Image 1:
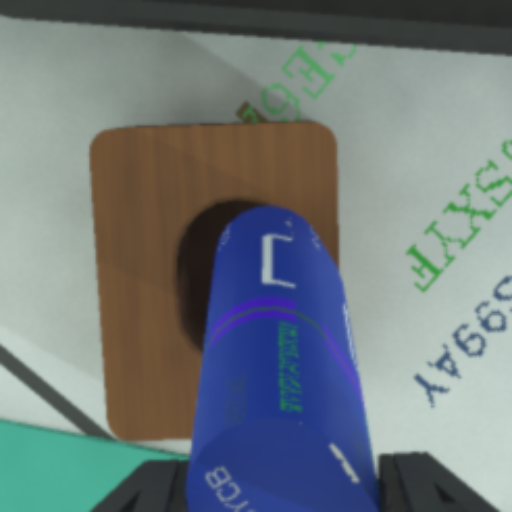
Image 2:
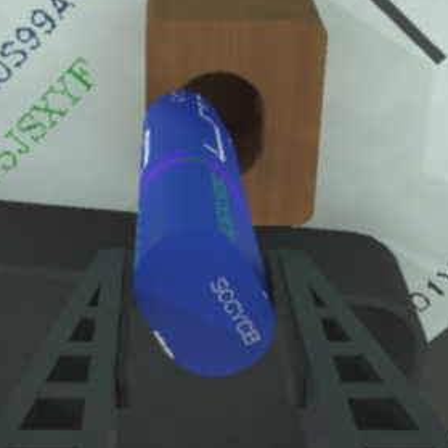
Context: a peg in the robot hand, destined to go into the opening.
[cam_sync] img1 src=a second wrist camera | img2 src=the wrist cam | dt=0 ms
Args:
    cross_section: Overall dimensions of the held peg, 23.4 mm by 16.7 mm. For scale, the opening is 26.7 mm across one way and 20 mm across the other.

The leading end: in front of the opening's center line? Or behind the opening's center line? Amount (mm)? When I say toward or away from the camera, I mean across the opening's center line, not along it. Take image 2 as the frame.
Behind, 0.8 mm

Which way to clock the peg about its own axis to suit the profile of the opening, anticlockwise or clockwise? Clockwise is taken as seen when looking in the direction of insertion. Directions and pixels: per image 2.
Clockwise

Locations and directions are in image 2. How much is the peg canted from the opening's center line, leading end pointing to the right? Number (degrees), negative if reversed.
-1

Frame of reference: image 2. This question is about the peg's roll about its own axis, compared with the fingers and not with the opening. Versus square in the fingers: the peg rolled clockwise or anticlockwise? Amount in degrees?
Anticlockwise, 30°

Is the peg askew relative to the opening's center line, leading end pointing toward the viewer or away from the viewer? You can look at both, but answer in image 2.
Away

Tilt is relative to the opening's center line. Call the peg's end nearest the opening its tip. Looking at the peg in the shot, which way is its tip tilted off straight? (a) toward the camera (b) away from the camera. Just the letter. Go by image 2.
b

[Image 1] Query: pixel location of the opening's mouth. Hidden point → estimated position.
(239, 284)

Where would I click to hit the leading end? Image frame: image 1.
(280, 276)

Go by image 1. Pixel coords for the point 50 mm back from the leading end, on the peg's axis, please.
(283, 394)

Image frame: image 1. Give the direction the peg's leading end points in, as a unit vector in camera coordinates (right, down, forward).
[0.00, -0.43, 0.90]

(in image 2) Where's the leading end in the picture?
(188, 140)

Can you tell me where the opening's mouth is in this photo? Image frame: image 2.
(218, 129)

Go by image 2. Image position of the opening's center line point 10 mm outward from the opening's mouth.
(220, 149)

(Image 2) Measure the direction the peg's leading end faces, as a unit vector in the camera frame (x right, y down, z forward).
[0.00, -0.30, 0.95]

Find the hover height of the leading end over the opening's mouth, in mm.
2.8 mm

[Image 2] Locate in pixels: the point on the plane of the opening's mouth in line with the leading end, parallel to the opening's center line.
(188, 135)

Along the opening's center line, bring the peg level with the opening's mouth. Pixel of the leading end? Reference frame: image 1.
(280, 274)
